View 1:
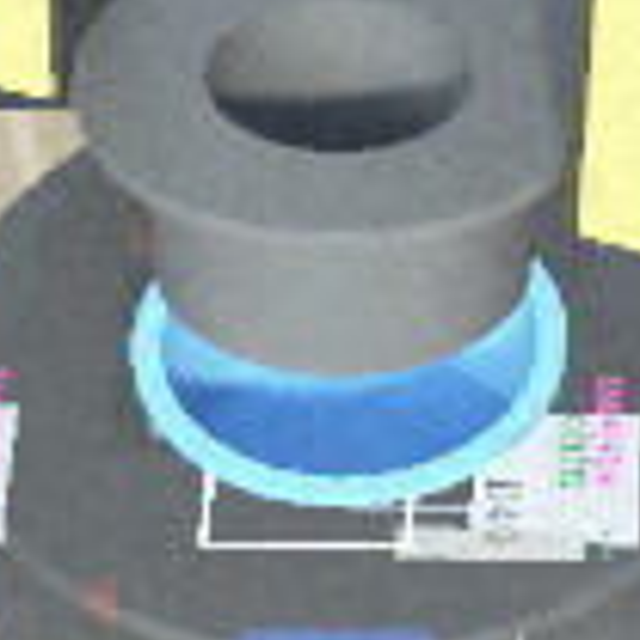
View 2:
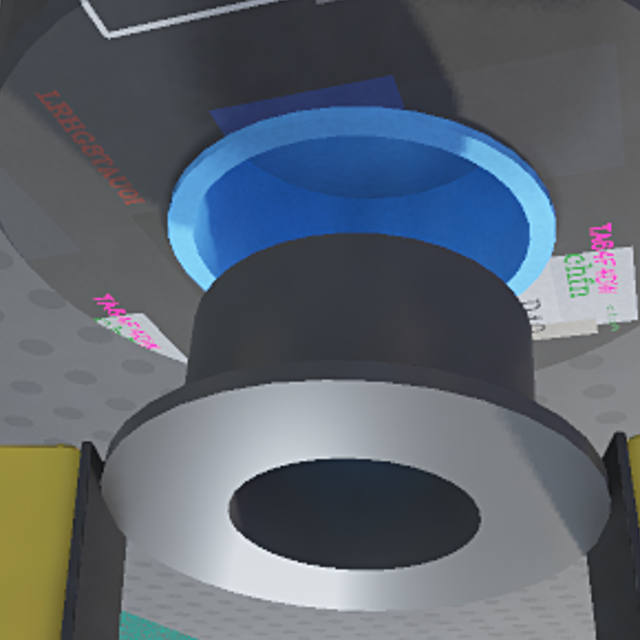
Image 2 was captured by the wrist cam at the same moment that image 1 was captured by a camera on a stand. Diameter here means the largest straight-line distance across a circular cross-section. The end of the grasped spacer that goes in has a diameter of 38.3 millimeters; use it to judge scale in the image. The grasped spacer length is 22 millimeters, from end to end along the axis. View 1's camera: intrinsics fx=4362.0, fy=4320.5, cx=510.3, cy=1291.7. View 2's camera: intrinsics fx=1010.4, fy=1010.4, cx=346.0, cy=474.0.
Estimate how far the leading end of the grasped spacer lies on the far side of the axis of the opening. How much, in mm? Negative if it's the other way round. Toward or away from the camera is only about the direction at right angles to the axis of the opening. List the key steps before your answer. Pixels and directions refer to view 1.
View 1: leading end at [343, 259], opening at [349, 338]
View 2: leading end at [362, 348], opening at [360, 247]
Let g be the gap along the axis, d the offset away from view 1's camera, and s the offset to the right in view 1
s ≈ -0.1 mm
In view 1 it looks 7.9 mm out along the axis: 0.71 g + 0.7 d = 7.9
In view 2 it looks 11.2 mm out along the axis: 0.83 g - 0.51 d - 0.22 s = 11.2
Solving: g = 12.6 mm, d = -1.5 mm
=> -1.5

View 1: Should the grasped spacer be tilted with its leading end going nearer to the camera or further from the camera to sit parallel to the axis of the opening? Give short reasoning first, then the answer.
If it were straight, the grasped spacer would be seen about 46° from end-on
It's seen about 54° from end-on
Its tail end leans 54 - 46 = 8° further from the camera, so its leading end points nearer to the camera
=> Further

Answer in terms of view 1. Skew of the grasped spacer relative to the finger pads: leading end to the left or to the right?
Right

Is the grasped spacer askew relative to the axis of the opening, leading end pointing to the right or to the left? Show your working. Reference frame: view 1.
Leading end at [343, 259]
20 mm back along its center line: [339, 89]
If it were straight, that would be at [332, 107]
The difference has a component of 8.2 px to the right
At about 10.34 px/mm, that's 8.2 / 10.34 = 0.8 mm
Its tail end leans asin(0.8 / 20) = 2° that way, so its leading end points to the left
=> Left
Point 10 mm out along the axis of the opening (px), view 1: [344, 267]
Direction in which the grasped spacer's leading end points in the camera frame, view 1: [-0.01, 0.65, 0.76]
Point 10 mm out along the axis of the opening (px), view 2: [358, 322]
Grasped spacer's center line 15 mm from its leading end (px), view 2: [356, 462]
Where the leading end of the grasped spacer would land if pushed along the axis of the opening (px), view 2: [364, 254]
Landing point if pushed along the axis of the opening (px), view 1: [349, 349]
